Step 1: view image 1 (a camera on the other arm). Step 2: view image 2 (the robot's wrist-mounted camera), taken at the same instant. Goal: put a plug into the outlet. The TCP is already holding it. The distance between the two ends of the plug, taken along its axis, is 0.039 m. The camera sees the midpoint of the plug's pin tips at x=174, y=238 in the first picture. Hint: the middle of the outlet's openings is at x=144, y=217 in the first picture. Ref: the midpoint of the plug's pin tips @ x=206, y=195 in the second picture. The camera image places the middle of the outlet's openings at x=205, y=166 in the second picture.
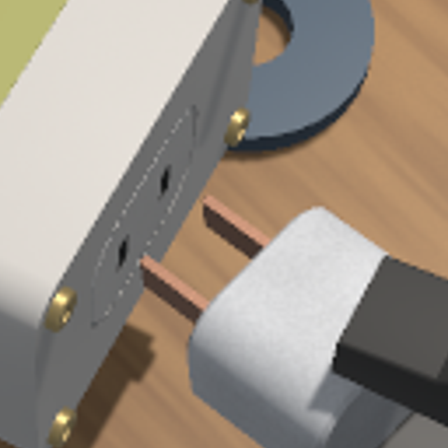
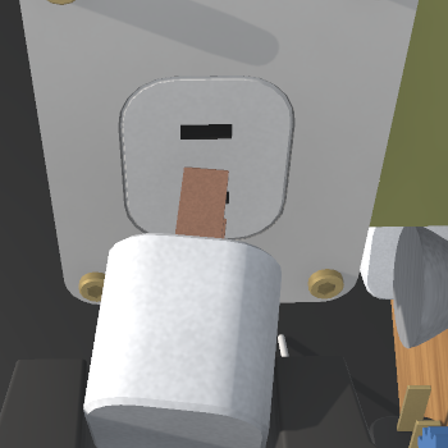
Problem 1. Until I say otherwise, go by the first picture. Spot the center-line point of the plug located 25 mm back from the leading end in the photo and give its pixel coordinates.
x=311, y=341
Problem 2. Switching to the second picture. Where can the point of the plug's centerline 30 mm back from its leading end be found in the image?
x=183, y=383
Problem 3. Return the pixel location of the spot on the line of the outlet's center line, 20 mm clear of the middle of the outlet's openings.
x=209, y=263
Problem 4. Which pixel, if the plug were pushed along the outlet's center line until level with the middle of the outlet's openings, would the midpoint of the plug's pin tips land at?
x=205, y=171
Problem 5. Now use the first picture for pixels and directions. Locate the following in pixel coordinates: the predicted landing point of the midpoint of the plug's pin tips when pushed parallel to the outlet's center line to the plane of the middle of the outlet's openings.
x=140, y=222
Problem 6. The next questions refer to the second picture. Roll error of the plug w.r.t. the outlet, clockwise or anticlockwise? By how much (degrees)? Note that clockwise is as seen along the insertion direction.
0°
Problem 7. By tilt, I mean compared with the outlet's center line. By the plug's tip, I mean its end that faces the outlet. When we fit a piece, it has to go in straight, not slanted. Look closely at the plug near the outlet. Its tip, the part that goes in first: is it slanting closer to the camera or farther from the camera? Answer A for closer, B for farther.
A
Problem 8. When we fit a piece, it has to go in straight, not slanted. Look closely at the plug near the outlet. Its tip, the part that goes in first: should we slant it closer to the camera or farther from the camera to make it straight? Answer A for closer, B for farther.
B
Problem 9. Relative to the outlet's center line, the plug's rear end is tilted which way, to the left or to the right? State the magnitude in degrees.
Left, 8°
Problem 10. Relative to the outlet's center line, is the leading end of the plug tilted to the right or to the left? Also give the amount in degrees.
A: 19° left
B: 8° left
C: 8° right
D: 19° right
C
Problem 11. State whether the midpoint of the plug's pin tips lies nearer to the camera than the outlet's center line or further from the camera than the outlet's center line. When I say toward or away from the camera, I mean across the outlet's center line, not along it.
Further
